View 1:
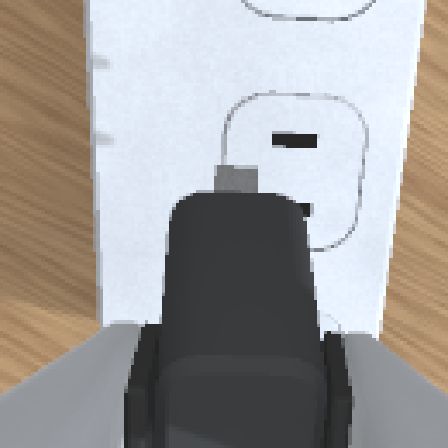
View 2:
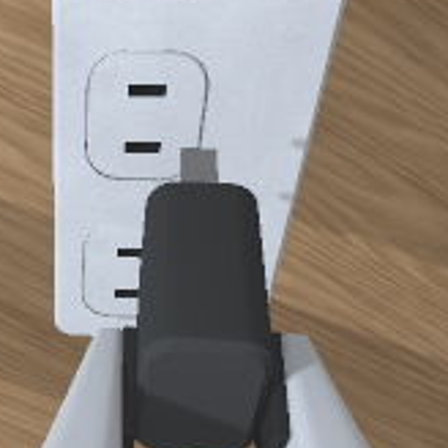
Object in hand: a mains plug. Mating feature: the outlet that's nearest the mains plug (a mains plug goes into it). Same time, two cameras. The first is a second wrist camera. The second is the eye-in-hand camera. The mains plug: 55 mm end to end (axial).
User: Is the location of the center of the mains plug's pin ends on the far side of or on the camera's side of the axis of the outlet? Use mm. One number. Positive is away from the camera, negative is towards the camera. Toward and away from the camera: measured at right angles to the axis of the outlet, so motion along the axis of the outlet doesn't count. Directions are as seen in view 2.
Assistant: 3.8
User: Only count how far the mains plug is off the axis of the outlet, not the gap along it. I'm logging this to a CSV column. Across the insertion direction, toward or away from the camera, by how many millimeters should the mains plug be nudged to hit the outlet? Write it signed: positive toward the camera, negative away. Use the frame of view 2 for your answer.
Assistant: 3.8
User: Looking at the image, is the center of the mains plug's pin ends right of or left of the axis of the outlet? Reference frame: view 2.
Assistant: Right
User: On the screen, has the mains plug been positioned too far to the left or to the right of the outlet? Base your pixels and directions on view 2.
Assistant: It has been positioned too far to the right.
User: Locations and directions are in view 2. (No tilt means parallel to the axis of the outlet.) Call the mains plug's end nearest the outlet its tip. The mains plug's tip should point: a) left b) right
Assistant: a
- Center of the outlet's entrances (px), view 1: (292, 175)
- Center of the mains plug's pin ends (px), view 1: (234, 207)
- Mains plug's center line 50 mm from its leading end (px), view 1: (238, 425)
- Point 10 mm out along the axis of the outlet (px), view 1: (293, 205)
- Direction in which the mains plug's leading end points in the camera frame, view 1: [-0.03, -0.57, 0.82]
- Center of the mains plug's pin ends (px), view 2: (194, 179)
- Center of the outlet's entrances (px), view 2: (144, 119)
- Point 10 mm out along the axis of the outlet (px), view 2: (145, 148)
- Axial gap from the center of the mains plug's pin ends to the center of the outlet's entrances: 16.3 mm
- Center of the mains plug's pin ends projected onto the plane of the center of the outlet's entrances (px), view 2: (189, 131)
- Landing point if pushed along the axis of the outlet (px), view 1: (237, 159)
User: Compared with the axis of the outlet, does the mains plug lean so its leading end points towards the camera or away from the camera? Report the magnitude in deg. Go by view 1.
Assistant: 0°
